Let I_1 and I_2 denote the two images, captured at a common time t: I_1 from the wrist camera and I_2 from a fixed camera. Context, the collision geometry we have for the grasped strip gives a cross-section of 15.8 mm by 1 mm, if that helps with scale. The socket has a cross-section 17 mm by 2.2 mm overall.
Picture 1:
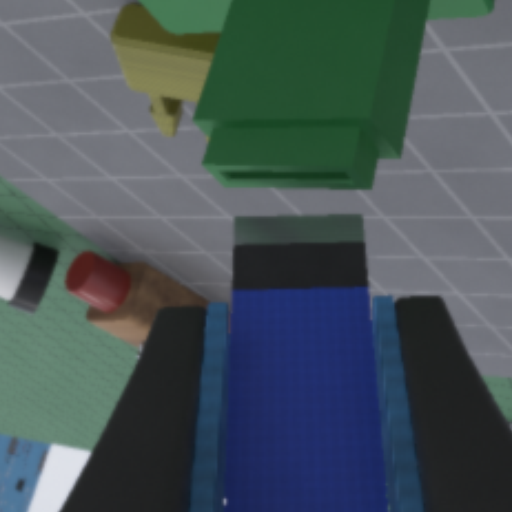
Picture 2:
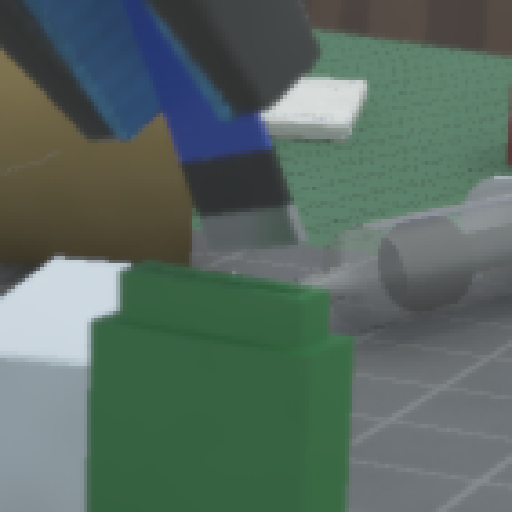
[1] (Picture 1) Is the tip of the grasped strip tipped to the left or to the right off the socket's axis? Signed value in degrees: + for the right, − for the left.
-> -12
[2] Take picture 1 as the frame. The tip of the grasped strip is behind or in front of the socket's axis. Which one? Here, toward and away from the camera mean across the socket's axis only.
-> behind
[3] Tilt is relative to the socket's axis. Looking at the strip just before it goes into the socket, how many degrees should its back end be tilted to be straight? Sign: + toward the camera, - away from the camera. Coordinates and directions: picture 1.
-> -18°
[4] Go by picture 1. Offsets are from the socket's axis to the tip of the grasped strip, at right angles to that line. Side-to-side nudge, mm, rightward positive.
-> -2.9 mm
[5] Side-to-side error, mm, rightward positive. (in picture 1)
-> 2.9 mm
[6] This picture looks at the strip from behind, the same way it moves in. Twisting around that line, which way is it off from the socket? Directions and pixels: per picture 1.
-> Clockwise.
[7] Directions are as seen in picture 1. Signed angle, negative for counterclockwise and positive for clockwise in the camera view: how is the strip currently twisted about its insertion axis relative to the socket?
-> 25°
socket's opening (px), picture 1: (284, 177)
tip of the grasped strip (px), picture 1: (298, 217)
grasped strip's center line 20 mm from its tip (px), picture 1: (302, 373)
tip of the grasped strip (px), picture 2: (258, 247)
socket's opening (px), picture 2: (224, 279)
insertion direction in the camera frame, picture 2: [-0.06, 0.97, 0.25]
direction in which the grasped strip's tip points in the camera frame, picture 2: [0.32, 0.92, 0.23]
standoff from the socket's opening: 2.3 mm
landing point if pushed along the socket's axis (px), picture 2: (257, 269)
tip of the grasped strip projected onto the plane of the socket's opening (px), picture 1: (302, 200)
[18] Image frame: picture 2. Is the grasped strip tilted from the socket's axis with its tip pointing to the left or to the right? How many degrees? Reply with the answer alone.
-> 22° right
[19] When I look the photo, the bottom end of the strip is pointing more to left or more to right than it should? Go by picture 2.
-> right
